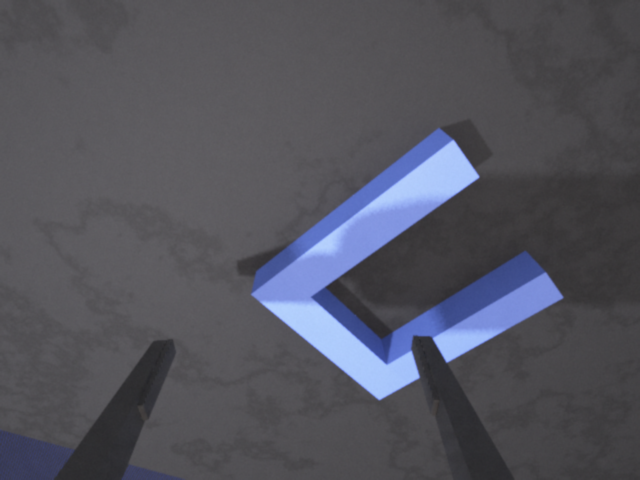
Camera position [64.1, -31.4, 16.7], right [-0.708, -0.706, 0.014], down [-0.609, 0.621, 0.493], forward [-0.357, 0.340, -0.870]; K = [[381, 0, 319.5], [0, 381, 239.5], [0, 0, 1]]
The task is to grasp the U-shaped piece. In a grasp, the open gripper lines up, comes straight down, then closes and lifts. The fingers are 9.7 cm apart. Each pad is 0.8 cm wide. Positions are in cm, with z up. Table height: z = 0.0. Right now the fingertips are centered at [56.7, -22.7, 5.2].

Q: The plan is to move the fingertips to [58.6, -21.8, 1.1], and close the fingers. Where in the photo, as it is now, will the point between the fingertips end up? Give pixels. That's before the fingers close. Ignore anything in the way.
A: [257, 274]

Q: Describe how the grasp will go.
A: It's held firmly, and lifts cleanly.
